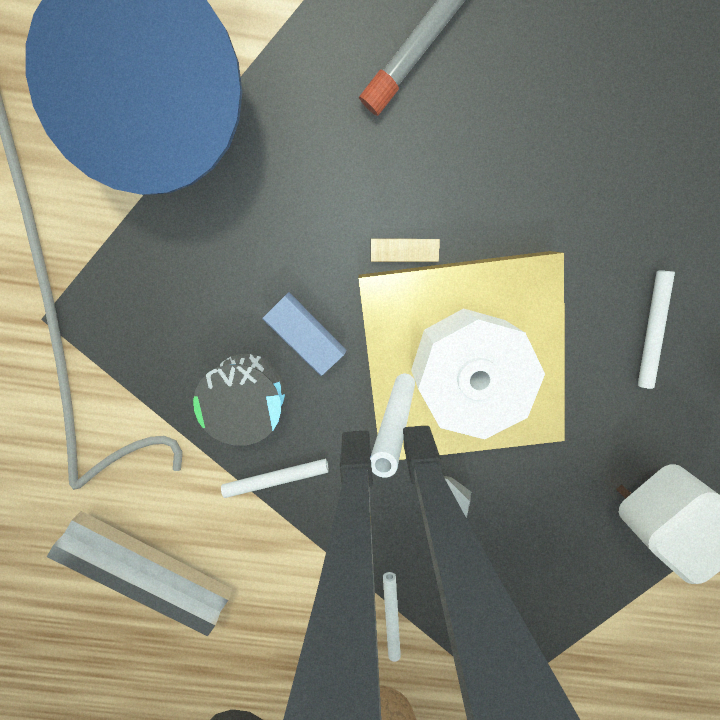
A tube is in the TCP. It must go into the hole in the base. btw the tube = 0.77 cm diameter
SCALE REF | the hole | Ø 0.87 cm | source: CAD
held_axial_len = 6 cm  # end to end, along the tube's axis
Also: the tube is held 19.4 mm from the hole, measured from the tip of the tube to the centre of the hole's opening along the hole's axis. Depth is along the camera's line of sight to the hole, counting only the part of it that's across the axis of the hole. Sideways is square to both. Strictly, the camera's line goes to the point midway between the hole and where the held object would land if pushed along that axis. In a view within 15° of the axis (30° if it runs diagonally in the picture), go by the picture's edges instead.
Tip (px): (404, 383)
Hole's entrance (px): (480, 380)
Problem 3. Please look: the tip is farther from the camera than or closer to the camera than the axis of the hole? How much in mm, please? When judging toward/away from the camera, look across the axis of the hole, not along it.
Closer, 22.4 mm
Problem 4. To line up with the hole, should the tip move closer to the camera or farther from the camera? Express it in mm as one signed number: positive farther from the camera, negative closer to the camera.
22.4
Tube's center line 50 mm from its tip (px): (387, 447)
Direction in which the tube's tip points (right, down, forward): [0.19, -0.32, 0.93]
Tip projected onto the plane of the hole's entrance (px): (400, 368)
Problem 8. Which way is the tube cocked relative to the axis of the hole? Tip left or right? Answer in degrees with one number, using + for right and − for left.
11.4
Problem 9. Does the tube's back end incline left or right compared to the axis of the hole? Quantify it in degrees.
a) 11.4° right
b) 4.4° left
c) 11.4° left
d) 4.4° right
c
